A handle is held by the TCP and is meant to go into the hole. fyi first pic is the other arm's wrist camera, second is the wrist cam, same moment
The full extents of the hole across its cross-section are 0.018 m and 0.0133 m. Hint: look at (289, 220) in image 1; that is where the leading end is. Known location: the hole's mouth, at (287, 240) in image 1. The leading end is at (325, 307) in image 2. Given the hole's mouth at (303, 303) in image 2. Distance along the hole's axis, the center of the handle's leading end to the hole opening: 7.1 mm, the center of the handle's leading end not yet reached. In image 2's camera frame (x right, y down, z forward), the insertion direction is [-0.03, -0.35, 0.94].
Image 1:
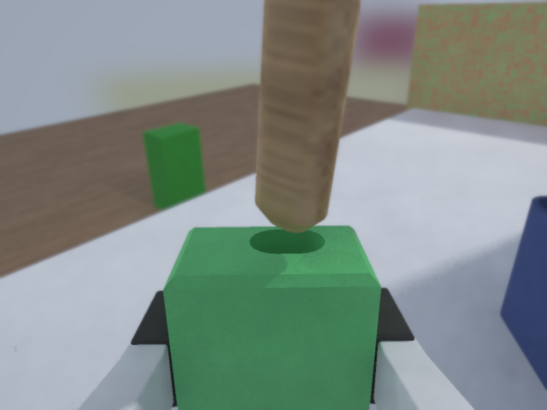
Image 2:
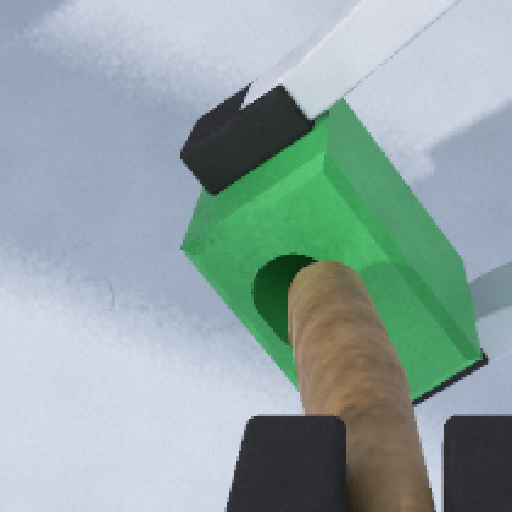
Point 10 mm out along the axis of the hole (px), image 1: (287, 201)
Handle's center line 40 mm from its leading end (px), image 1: (309, 25)
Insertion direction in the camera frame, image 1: [0.01, 0.93, 0.35]
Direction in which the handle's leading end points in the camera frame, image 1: [-0.06, 0.84, 0.53]
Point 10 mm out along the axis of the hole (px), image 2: (299, 333)
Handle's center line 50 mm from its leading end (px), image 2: (366, 435)
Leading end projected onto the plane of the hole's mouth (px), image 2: (326, 286)
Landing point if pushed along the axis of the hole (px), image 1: (289, 249)
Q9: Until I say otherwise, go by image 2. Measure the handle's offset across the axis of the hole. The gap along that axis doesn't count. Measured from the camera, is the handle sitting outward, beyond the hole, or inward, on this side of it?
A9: Inward
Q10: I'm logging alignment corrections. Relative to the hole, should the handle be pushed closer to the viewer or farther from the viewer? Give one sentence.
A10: It should be pushed farther from the viewer.
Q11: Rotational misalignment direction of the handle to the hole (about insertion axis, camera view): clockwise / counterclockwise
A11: clockwise
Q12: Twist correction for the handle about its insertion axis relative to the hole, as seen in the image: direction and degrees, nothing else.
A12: counterclockwise 35°
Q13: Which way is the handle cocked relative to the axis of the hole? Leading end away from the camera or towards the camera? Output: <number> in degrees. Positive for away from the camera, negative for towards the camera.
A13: 11
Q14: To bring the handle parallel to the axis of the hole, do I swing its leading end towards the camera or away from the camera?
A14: Towards
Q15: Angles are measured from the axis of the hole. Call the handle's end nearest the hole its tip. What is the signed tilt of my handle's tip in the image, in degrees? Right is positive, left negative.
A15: -6°
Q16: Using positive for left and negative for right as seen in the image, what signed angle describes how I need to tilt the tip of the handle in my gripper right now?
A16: -6°
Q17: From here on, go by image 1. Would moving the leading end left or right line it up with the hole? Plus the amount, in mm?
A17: 0 mm
